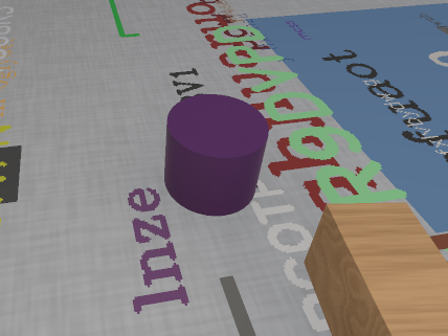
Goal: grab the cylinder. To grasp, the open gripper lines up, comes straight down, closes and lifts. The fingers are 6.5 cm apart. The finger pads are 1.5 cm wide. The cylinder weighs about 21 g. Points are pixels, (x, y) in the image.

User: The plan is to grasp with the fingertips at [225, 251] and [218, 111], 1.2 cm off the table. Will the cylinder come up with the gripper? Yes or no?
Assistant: Yes
